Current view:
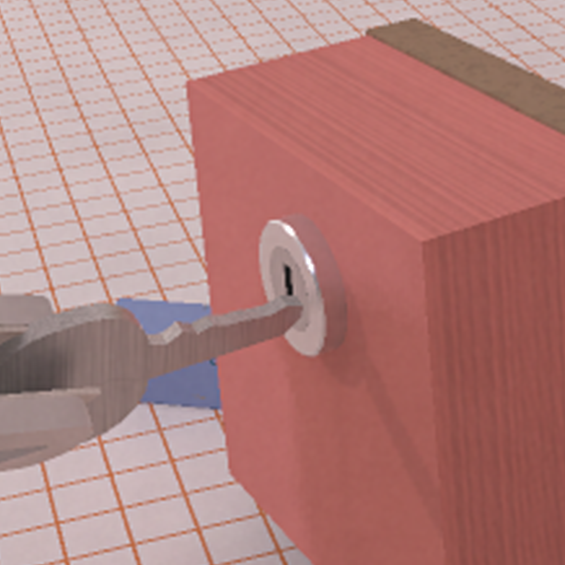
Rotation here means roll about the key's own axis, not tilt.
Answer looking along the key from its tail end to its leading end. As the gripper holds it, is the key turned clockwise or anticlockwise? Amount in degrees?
24.4° anticlockwise
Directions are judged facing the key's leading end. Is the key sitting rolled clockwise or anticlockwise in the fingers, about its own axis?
Clockwise
